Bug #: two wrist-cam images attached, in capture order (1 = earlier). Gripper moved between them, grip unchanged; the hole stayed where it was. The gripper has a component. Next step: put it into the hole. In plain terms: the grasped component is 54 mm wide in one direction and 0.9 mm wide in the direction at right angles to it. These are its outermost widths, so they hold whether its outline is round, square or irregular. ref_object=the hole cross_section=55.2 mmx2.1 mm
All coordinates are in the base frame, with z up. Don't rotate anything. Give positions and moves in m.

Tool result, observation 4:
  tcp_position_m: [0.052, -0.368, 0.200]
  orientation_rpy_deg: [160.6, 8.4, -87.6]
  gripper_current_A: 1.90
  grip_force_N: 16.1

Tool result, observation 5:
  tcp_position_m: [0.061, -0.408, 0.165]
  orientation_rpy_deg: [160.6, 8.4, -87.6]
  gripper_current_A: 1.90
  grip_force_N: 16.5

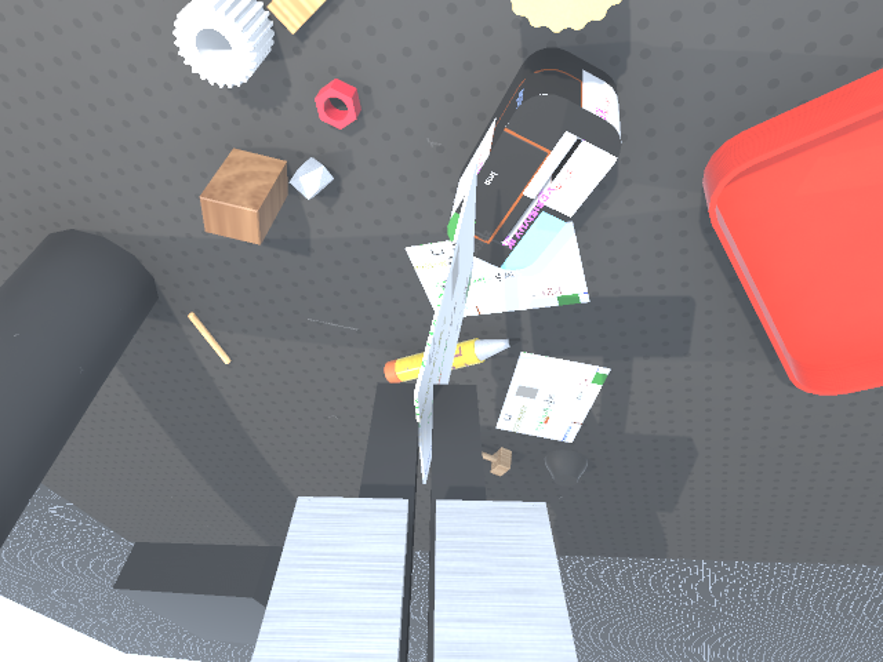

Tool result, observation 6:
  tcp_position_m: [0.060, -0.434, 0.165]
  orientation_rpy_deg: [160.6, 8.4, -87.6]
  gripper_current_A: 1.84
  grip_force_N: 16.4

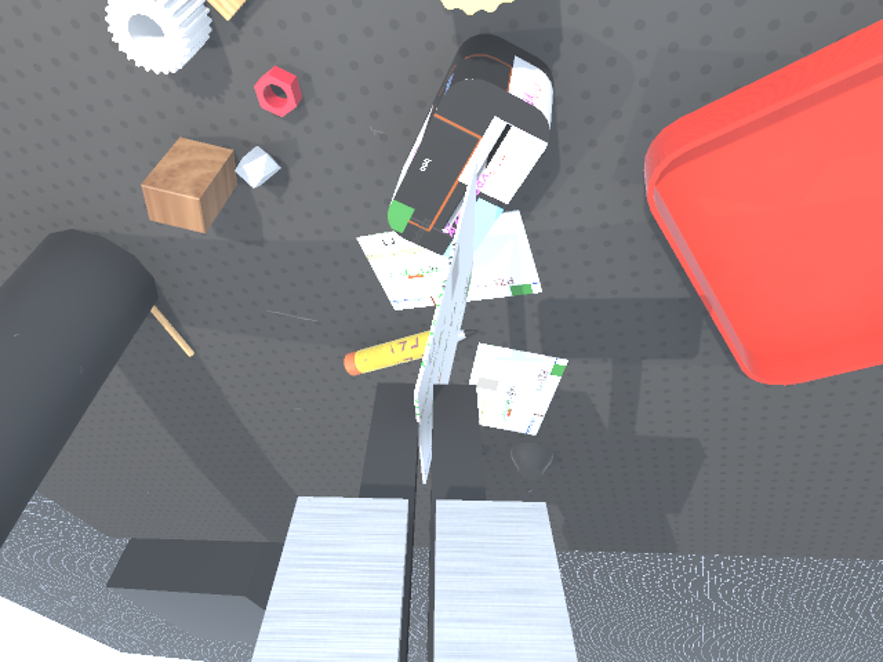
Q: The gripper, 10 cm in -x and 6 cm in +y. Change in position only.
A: [-0.100, 0.060, 0.000]
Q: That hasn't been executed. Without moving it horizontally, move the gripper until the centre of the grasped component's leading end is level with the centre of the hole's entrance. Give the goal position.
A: [0.060, -0.434, 0.134]
